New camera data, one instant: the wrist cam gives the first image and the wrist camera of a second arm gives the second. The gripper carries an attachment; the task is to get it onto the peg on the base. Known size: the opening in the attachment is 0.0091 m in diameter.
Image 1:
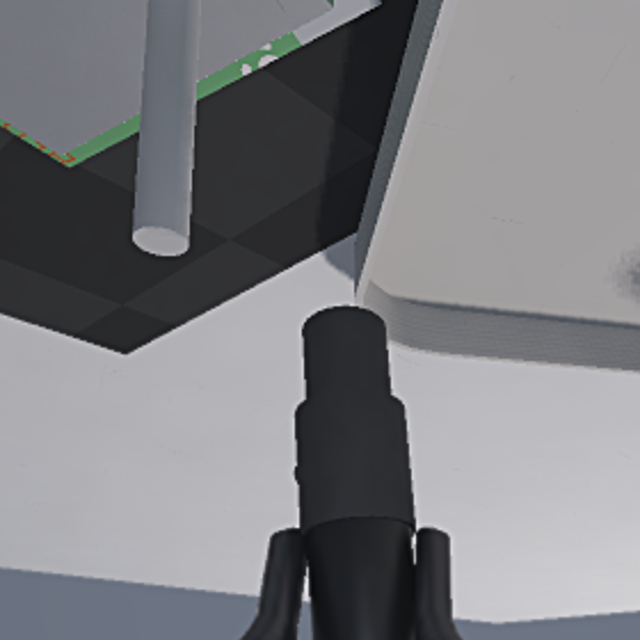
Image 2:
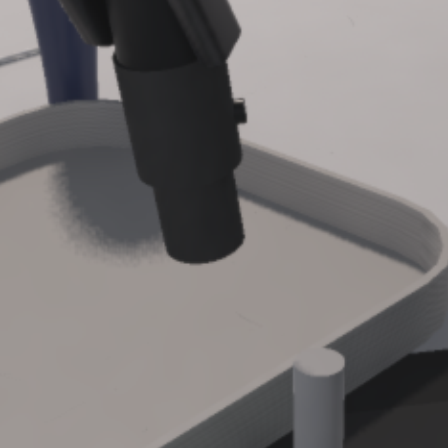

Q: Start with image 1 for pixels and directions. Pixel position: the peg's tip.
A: (160, 241)

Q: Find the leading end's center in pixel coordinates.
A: (344, 328)

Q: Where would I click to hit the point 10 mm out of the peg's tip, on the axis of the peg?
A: (157, 299)

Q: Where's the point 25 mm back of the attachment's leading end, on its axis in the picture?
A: (353, 464)

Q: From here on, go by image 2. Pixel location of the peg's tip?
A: (319, 361)

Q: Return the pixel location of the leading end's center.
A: (205, 243)

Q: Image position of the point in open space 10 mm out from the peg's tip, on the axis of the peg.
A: (319, 310)

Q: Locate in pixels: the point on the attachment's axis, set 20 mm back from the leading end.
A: (185, 142)

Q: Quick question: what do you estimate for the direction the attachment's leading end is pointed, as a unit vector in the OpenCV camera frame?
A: [0.17, 0.81, 0.56]

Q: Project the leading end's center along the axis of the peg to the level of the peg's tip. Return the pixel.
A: (207, 292)

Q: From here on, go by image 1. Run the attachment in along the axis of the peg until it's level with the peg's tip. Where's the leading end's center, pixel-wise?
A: (344, 274)

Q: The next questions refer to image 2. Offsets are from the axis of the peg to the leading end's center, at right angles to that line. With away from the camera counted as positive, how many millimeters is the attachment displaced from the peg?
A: 23.4 mm

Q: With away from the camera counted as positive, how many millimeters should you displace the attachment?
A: -23.4 mm

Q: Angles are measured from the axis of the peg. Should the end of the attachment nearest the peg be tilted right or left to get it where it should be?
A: left

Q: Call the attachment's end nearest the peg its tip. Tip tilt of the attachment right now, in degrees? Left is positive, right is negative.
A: -7°

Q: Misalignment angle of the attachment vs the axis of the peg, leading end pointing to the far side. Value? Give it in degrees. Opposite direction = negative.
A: 3

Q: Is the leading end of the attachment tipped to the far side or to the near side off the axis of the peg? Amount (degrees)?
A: 3 degrees to the far side
